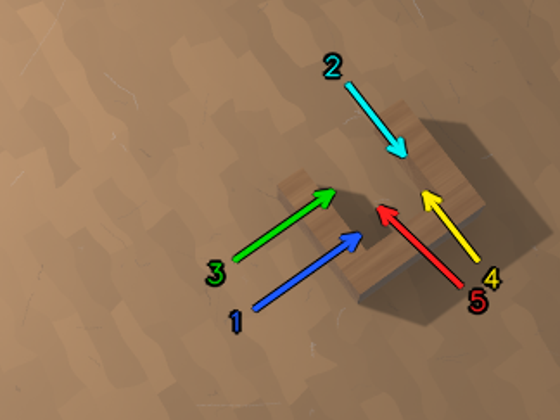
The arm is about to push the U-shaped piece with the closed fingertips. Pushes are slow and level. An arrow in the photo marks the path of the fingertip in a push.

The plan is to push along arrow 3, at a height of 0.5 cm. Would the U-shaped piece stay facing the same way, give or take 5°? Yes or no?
No
